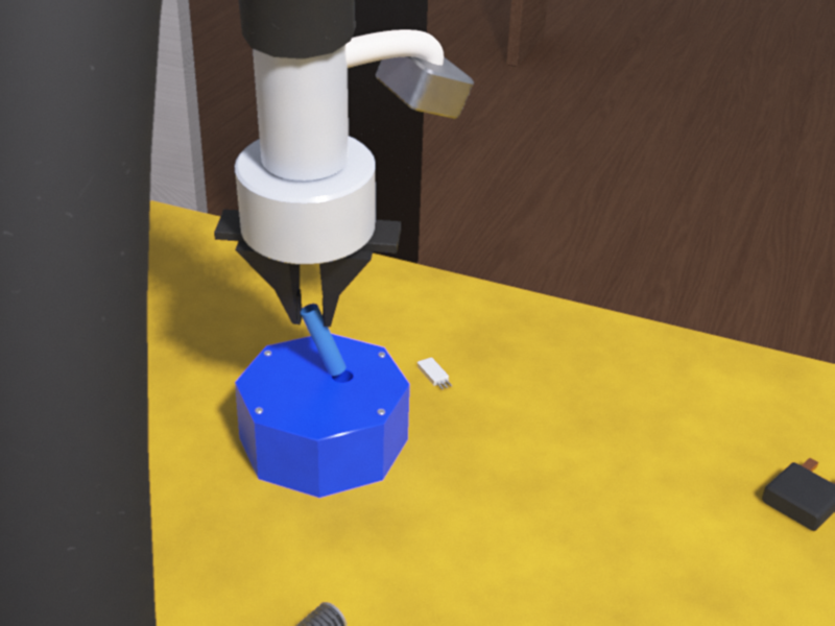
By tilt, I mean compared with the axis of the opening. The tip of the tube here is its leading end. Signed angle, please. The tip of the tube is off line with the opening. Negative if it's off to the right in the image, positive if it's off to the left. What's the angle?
-20°

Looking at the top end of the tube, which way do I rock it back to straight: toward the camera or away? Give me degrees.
Toward the camera, 3°

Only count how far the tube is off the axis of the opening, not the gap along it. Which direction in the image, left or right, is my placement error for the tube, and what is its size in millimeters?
Left, 3.2 mm

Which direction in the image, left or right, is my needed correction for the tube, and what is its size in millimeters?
Right, 3.2 mm

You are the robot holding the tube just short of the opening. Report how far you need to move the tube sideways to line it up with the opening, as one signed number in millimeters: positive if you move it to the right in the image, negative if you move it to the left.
+3.2 mm

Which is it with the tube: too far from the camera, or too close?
Too far from the camera, 3.4 mm.

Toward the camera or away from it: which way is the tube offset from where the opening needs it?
Away

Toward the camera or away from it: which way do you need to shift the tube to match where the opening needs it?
Toward
